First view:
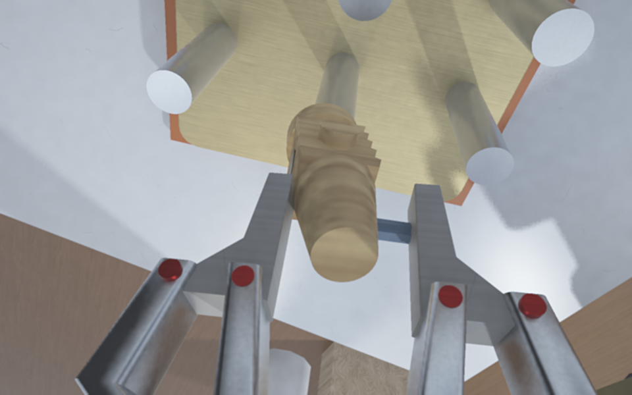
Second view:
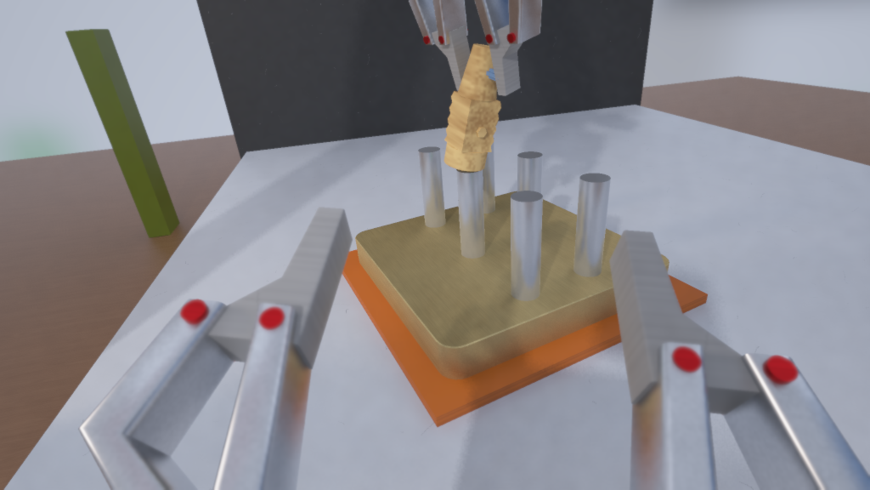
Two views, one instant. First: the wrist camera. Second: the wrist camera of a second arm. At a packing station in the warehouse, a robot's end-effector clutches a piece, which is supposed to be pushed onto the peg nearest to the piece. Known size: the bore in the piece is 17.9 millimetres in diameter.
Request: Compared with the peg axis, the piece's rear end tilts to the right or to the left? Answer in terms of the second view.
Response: Right

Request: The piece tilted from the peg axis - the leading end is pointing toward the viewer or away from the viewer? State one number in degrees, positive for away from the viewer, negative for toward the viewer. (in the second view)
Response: 2

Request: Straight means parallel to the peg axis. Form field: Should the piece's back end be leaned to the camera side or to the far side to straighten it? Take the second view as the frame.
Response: The back end should be leaned 2° to the far side.
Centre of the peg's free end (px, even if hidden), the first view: (331, 130)
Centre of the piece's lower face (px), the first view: (322, 138)
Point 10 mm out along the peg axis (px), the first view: (328, 144)
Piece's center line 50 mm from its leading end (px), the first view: (335, 209)
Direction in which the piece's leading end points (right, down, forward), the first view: [-0.05, -0.49, 0.87]
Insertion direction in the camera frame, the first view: [0.12, -0.61, 0.78]
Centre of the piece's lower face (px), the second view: (464, 164)
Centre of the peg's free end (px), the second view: (469, 168)
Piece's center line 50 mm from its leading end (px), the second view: (479, 82)
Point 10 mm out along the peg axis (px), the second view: (468, 153)
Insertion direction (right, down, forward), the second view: [0.07, 0.89, 0.44]
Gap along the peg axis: 3.0 mm
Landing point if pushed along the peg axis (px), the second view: (464, 168)
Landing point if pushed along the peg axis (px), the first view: (323, 134)
